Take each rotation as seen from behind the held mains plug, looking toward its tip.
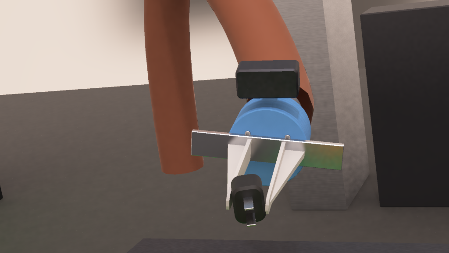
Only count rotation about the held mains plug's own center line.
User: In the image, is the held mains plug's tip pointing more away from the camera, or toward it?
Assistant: toward
